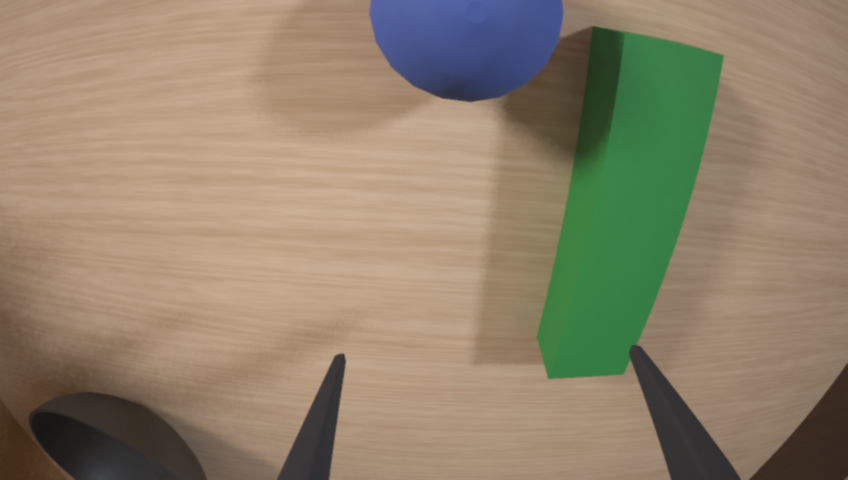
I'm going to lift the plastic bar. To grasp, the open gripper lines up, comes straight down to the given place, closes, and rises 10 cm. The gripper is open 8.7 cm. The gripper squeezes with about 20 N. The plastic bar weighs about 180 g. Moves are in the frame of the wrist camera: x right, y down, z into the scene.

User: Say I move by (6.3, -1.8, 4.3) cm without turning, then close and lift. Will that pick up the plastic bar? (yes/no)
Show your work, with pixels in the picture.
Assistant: Open fingertips: (527, 281) and (709, 274)
Their height above the table: 3.4 cm
Way in: clear.
Between the pads: nothing. They close 0.3 cm short of it.
Answer: no
